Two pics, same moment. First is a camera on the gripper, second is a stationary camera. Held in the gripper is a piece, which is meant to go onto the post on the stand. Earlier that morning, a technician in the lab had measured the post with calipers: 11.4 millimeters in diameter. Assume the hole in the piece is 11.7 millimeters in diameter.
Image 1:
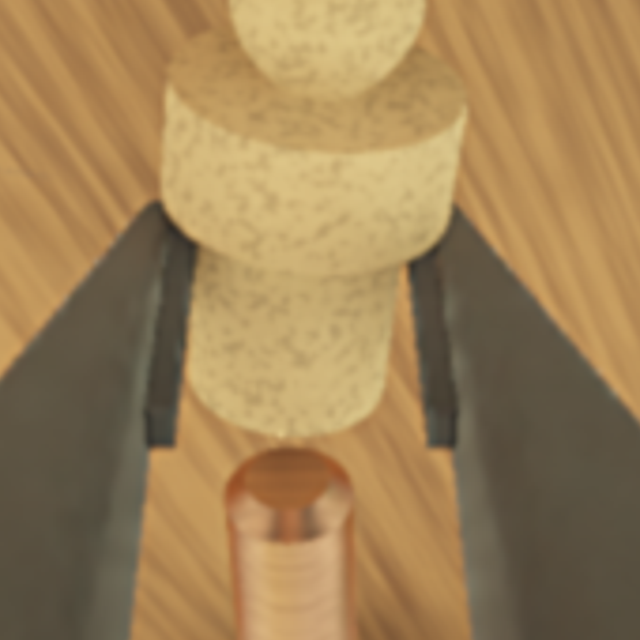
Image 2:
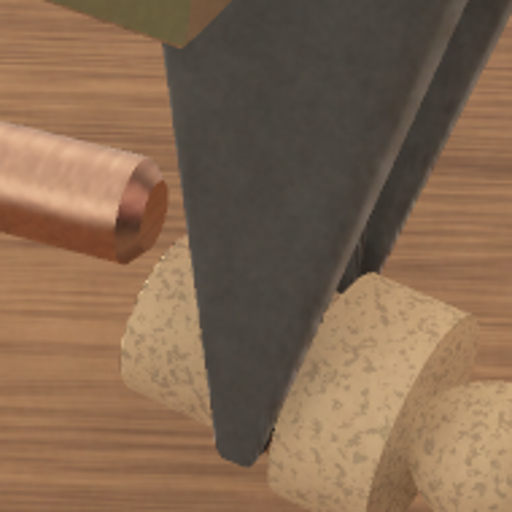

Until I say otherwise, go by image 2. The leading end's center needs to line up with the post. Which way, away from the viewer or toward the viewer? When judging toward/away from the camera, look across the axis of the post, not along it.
toward
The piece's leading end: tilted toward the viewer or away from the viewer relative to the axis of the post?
away
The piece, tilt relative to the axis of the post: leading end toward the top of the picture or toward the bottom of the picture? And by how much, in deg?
9° up
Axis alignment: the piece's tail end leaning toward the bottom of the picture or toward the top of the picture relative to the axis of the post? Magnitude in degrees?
9° down
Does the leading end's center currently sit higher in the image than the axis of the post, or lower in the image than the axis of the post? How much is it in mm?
9 mm lower
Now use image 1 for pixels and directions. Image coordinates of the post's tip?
(287, 477)
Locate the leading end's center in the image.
(286, 374)
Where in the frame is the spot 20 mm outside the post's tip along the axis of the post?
(277, 301)
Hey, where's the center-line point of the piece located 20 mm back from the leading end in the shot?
(306, 188)
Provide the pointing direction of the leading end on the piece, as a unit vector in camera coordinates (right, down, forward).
[-0.09, 0.87, 0.48]
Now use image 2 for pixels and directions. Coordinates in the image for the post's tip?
(154, 215)
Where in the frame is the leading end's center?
(163, 309)
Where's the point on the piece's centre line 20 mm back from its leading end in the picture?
(331, 386)
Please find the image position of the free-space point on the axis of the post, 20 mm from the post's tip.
(338, 262)
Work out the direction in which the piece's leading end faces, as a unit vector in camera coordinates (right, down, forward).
[-0.85, -0.39, 0.36]
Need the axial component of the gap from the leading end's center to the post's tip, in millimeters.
1
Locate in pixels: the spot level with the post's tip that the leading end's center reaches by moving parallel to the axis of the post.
(150, 306)
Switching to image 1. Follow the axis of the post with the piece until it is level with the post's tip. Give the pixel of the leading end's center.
(286, 386)
